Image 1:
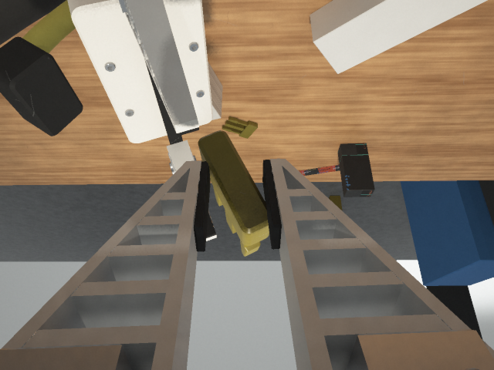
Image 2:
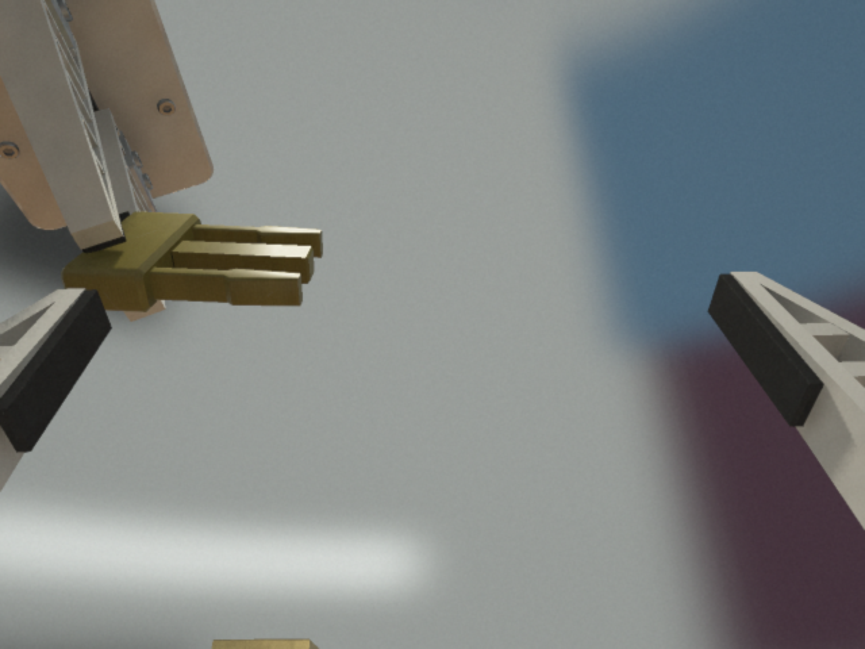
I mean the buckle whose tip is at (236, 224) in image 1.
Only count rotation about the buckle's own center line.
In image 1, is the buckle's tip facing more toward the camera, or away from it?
Away

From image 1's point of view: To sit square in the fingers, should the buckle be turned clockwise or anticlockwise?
Clockwise
